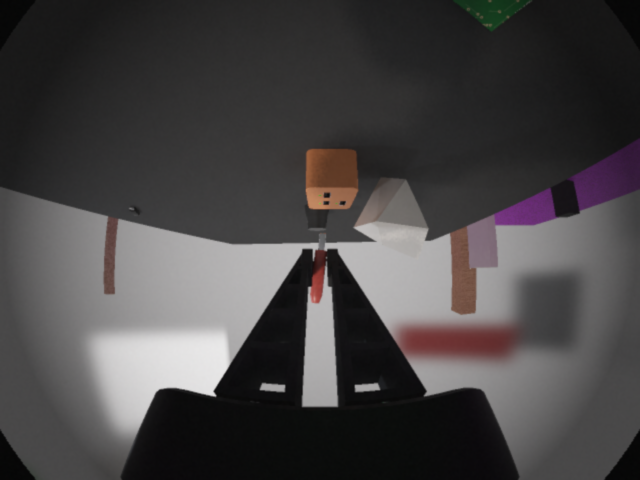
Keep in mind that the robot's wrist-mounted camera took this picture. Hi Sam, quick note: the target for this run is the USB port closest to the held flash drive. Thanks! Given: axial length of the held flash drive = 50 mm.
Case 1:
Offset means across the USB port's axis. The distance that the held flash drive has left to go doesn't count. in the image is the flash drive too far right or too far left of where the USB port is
too far left

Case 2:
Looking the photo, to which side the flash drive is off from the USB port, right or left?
Left

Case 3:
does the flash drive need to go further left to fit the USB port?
no

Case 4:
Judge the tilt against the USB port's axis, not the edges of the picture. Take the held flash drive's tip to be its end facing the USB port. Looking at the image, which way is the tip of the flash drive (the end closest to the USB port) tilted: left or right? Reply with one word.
right

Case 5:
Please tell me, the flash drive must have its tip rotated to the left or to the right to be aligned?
To the left.

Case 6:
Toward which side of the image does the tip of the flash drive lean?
Right
